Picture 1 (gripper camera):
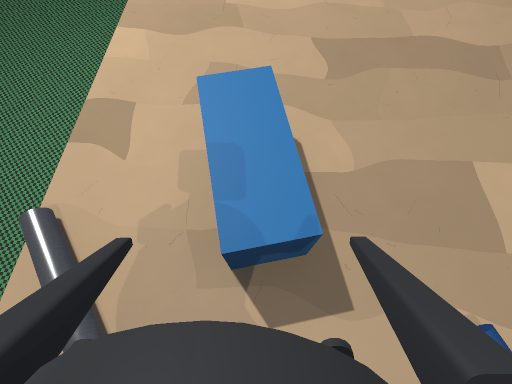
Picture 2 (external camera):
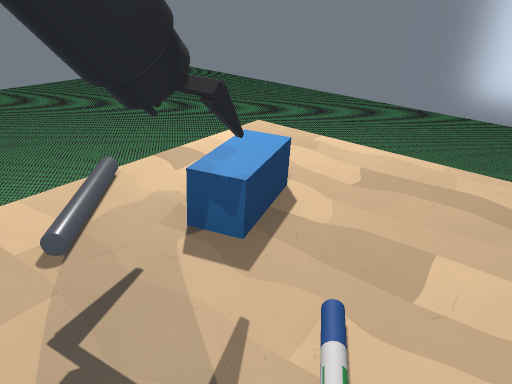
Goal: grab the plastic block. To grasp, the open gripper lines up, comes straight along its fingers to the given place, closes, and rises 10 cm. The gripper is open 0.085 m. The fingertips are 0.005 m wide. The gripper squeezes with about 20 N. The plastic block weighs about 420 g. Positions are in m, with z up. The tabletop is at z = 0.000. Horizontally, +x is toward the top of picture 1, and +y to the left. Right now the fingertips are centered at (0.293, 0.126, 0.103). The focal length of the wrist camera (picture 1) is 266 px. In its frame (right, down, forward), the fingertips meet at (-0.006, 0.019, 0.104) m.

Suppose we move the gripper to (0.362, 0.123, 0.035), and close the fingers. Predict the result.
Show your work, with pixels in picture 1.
Open fingertips: (194, 171) and (311, 170)
Their height above the table: 0.035 m
Way in: clear.
The fingers overlap it by 0.037 m from their tips.
Width at the pads: 0.063 m
Once gripped, the pads press on it about 10° from head-on.
Weight: about 420 g
Center of mass: (251, 166)
The pads can hold that.
Answer: It's held firmly, and lifts cleanly.

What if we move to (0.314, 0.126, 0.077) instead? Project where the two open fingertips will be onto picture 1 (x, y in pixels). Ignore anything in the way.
(161, 213) and (328, 212)

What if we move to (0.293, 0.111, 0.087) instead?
(179, 250) and (370, 249)

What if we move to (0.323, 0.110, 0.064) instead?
(200, 206) and (349, 205)

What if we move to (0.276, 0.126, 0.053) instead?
(166, 295) and (325, 294)
